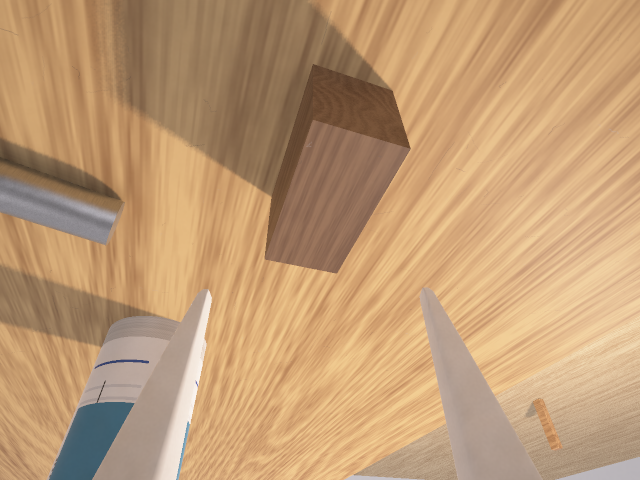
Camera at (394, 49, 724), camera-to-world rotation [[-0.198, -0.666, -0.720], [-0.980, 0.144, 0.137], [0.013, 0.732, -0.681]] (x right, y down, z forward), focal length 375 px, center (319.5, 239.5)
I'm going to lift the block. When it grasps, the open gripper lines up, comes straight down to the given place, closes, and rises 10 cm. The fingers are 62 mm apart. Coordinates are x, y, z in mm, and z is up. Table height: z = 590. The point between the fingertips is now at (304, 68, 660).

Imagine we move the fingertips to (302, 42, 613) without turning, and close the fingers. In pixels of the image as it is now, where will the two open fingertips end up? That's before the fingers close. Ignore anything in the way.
(301, 183) and (466, 182)

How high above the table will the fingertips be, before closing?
23 mm

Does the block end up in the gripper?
No.
